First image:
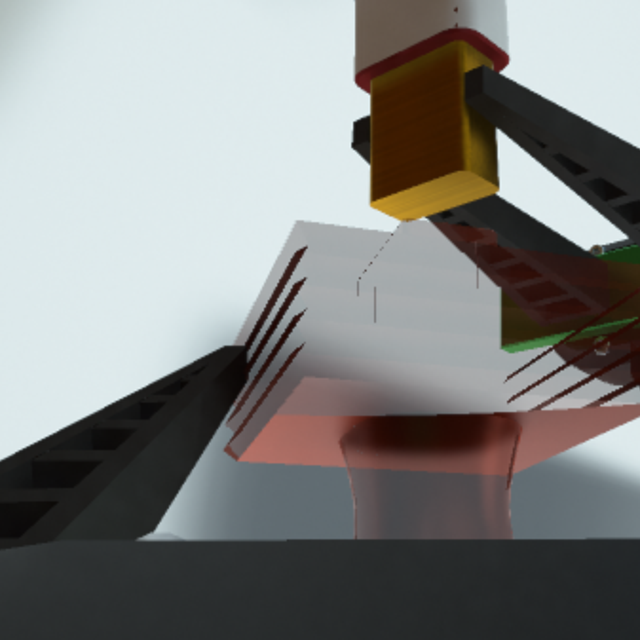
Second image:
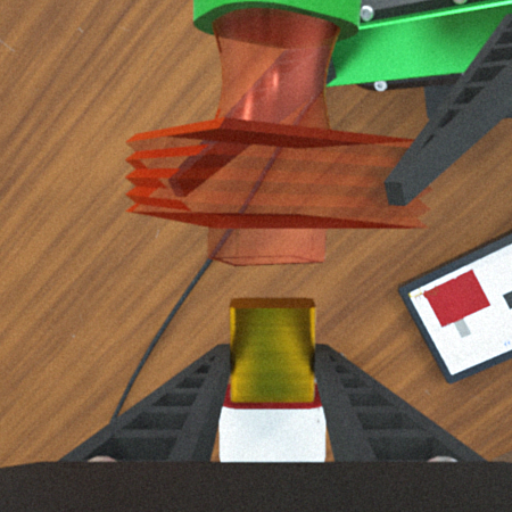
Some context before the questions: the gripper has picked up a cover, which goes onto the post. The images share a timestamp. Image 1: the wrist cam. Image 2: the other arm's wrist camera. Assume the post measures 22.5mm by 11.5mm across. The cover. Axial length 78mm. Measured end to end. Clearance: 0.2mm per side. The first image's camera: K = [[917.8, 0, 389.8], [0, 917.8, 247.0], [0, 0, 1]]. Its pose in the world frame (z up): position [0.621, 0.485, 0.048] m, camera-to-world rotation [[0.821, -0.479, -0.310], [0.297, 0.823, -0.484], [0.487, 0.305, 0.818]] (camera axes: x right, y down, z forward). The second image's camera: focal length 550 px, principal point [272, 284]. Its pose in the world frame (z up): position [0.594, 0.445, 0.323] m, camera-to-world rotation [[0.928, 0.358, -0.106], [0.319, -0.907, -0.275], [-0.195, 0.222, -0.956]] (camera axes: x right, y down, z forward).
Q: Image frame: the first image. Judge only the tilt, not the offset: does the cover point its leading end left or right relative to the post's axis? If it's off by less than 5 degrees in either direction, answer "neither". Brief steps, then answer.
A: Leading end at [423, 256]
30 mm back along its center line: [428, 426]
If it were straight, that would be at [426, 428]
The difference has a component of 2.1 px right
At about 6.17 px/mm, that's 2.1 / 6.17 = 0.3 mm
Its back end leans asin(0.3 / 30) = 1° that way, so its leading end points left
Answer: neither
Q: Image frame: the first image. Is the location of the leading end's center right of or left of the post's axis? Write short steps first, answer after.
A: Leading end at [423, 256], post at [433, 197]
Gap along the axis ≈ 11.3 mm
Pushed straight on, it lands at [422, 198]
Its miss has a component of 11.1 px left
Scale that way ≈ 5.58 px/mm
Offset = 11.1 / 5.58 = 2.0 mm
Answer: left
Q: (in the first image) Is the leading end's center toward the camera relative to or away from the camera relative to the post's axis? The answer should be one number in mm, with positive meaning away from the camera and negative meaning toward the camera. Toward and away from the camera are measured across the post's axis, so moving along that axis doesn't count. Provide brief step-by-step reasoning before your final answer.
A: The first image: leading end at [423, 256], post at [433, 197]
The second image: leading end at [266, 260], post at [272, 302]
Let g be the gap along the axis, d the offset away from the first image's camera, and s the offset to the right in the first image
s ≈ -2.0 mm
In the first image it looks 10.3 mm out along the axis: 0.91 g + 0.42 d = 10.3
In the second image it looks 11.2 mm out along the axis: 0.97 g - 0.19 d - 0.15 s = 11.2
Solving: g = 11.3 mm, d = 0.1 mm
Answer: 0.1
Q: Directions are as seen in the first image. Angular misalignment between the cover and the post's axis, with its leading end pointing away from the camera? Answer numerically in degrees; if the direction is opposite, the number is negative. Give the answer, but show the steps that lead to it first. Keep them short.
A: If it were straight, the cover would be seen about 69° from end-on
It's seen about 66° from end-on
Its back end leans 69 - 66 = 3° toward the camera, so its leading end points away from the camera
Answer: 3
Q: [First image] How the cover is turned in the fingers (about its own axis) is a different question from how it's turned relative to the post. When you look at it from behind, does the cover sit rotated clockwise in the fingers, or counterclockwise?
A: clockwise
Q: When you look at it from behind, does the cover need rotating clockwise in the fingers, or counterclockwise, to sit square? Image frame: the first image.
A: counterclockwise
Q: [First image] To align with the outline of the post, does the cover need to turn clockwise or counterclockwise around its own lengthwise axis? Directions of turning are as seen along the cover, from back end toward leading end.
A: clockwise
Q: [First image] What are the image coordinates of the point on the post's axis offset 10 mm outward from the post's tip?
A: [434, 249]
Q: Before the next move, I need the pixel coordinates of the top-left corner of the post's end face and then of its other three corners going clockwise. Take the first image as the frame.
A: [365, 204], [465, 168], [503, 190], [405, 223]
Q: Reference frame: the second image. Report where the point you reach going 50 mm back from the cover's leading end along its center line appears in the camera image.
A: [274, 61]
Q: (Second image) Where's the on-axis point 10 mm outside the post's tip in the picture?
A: [272, 265]
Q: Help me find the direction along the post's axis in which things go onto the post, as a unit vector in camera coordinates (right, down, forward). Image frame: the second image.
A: [0.00, 0.98, 0.21]
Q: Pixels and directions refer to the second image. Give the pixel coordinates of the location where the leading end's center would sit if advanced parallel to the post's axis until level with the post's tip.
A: [266, 301]
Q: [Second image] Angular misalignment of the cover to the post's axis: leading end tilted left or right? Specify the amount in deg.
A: left, 2 degrees
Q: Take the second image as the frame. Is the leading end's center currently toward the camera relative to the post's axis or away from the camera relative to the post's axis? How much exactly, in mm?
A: away, 1.2 mm
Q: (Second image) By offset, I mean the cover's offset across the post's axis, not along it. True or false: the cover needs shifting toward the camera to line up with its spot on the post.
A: True
